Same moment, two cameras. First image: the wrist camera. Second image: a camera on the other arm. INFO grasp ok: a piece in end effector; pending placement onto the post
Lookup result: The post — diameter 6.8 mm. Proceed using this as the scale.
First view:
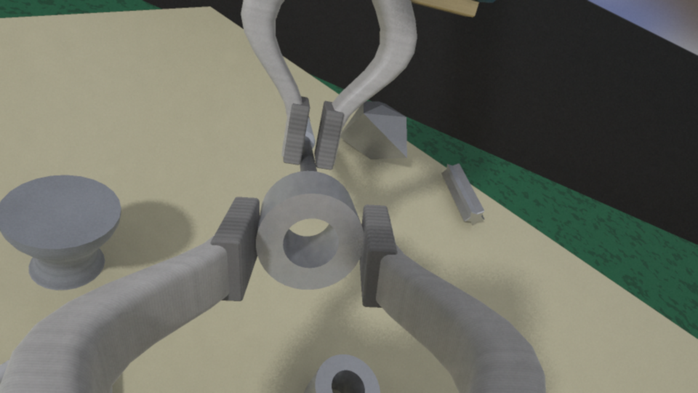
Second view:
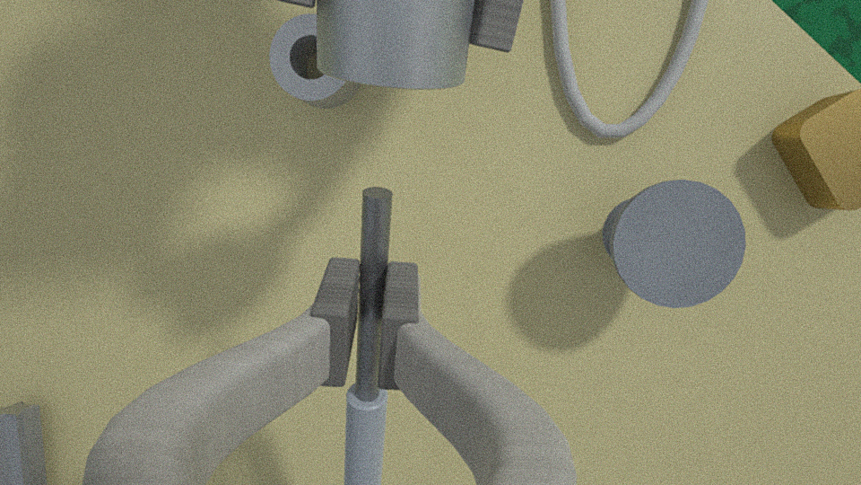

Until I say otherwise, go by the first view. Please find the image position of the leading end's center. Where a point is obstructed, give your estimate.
[307, 214]
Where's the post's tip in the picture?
[310, 180]
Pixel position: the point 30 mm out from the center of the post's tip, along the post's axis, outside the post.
[315, 211]
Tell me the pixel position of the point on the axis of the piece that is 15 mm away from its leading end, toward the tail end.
[310, 235]
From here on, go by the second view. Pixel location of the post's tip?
[377, 192]
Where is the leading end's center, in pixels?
[392, 73]
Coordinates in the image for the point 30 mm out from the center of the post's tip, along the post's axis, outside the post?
[384, 52]
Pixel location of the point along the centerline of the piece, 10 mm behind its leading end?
[395, 21]
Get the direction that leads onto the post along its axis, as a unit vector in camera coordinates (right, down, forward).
[-0.10, 0.88, 0.46]
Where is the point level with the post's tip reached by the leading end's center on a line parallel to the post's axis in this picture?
[385, 187]
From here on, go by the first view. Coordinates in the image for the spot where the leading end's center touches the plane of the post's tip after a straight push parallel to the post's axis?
[304, 187]
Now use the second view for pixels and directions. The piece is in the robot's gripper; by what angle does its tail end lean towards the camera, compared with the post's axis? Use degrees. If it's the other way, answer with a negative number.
0
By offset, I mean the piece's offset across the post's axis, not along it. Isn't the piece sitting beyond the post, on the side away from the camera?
Yes
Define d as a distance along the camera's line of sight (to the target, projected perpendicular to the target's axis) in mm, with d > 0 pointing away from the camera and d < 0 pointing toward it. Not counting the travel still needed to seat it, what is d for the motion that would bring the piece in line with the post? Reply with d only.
-3.2
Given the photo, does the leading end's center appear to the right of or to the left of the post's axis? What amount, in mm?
1.7 mm right
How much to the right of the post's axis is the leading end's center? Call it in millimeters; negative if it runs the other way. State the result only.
1.7
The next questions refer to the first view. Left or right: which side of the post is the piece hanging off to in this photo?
left
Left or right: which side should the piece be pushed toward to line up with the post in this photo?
right
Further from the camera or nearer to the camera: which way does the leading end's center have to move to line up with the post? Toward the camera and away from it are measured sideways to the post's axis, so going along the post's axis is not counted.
Nearer
